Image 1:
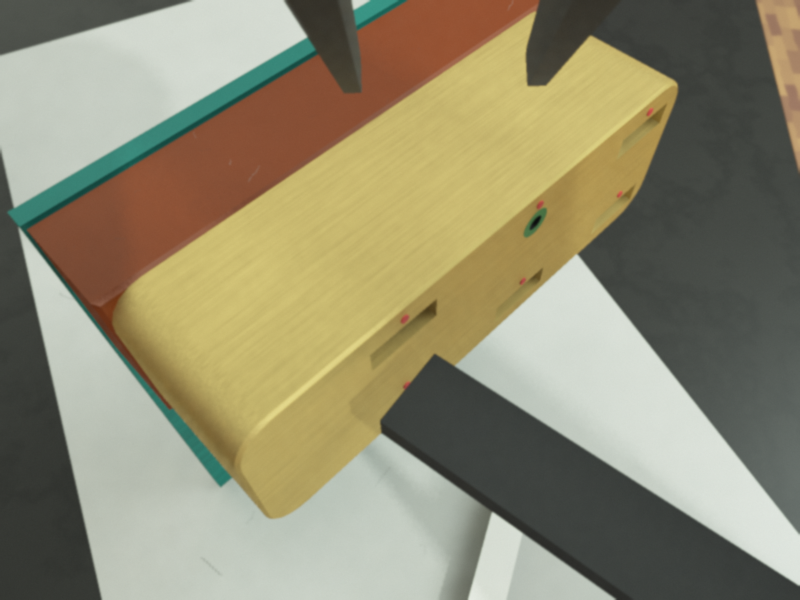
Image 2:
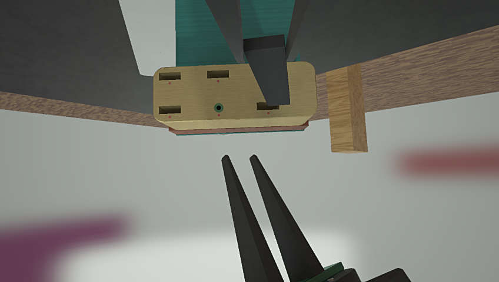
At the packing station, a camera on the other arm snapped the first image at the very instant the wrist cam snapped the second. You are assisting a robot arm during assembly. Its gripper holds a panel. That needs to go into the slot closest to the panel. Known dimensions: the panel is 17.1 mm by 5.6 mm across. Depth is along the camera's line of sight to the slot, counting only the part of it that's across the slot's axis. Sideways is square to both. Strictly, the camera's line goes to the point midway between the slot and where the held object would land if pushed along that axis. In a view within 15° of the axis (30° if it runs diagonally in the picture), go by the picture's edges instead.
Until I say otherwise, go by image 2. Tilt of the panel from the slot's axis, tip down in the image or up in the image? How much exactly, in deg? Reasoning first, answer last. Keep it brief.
Tip at (278, 101)
50 mm back along its center line: (273, 80)
If it were straight, that would be at (286, 79)
The difference has a component of 0.4 px down in the image
At about 1.65 px/mm, that's 0.4 / 1.65 = 0.2 mm
Its back end leans asin(0.2 / 50) = 0° that way
Answer: 0°
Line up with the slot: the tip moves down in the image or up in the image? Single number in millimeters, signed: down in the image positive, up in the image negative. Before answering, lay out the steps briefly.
Tip at (278, 101), slot at (267, 105)
Gap along the axis ≈ 9.1 mm
Pushed straight in, it lands at (277, 104)
Its miss has a component of 1.0 px up in the image
Scale that way ≈ 1.21 px/mm
Offset = 1.0 / 1.21 = 0.8 mm
Answer: +0.8
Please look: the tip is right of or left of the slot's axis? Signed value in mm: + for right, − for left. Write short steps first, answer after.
Tip at (278, 101), slot at (267, 105)
Gap along the axis ≈ 9.1 mm
Pushed straight in, it lands at (277, 104)
Its miss has a component of 10.0 px right
Scale that way ≈ 1.23 px/mm
Offset = 10.0 / 1.23 = 8.1 mm
Answer: +8.1
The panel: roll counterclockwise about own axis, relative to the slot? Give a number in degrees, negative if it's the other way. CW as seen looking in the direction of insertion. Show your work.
Across its tip, its midline runs from (267, 102) to (290, 101)
Matched to the slot, that would run from (268, 102) to (290, 101)
So it's rolled about 0°
Answer: 0
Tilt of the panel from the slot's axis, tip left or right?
right
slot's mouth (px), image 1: (404, 334)
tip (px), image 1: (407, 392)
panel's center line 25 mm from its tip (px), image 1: (522, 469)
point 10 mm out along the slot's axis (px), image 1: (441, 366)
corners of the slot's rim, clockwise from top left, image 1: (370, 355), (437, 298), (436, 315), (371, 371)
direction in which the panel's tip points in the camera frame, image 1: [-0.80, -0.49, 0.34]
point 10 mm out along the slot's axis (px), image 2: (268, 102)
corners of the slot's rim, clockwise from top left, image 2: (256, 102), (278, 101), (279, 109), (256, 110)
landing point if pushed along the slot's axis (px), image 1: (374, 361)
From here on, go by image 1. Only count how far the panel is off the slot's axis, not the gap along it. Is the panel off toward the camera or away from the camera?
toward the camera
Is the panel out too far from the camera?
No
